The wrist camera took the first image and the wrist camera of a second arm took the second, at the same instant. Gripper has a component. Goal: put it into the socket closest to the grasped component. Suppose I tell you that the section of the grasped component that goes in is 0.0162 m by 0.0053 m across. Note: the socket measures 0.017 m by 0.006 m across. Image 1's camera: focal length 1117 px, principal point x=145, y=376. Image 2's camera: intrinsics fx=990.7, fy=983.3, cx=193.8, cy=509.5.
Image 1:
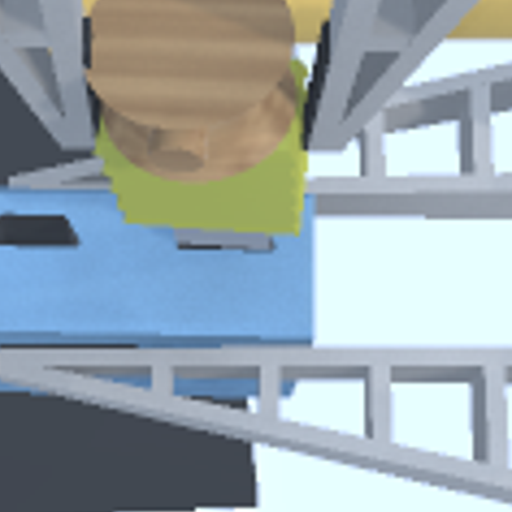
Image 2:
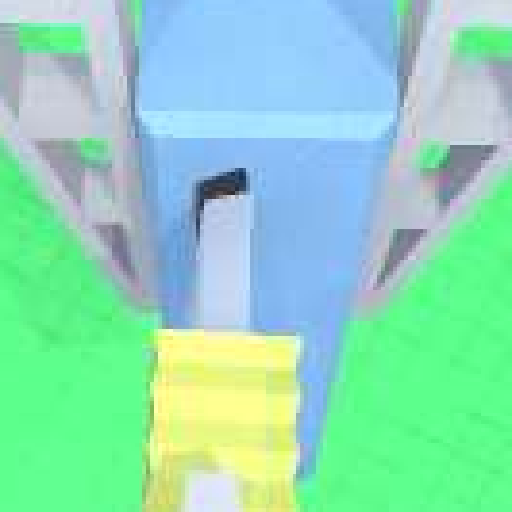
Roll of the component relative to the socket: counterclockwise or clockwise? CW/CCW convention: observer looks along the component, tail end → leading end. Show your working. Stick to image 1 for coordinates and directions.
Across its leading end, its midline runs from x=181, y=229 to x=270, y=236
Matched to the socket, that would run from x=181, y=234 to x=270, y=231
So it's rolled about 6° clockwise
So: clockwise
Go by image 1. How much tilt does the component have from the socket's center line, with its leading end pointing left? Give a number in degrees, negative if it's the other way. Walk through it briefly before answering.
Leading end at x=225, y=232
50 mm back along its center line: x=193, y=79
If it were straight, that would be at x=242, y=81
The difference has a component of 48.8 px left
At about 7.89 px/mm, that's 48.8 / 7.89 = 6.2 mm
Its tail end leans asin(6.2 / 50) = 7° that way, so its leading end points right
So: -7
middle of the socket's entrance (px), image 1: x=226, y=234
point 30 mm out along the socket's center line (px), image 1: x=235, y=154
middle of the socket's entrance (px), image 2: x=221, y=215
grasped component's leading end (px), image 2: x=223, y=224
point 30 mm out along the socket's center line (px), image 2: x=211, y=456
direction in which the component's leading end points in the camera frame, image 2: [0.05, -0.98, 0.19]
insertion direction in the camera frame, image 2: [0.04, -0.95, 0.31]
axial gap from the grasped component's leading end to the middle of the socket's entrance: 1.1 mm
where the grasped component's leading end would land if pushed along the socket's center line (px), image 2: x=223, y=216
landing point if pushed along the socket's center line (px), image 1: x=225, y=235
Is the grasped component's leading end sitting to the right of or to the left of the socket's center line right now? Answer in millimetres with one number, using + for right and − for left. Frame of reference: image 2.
+0.3
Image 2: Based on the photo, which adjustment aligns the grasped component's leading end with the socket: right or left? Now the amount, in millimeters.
left, 0.3 mm
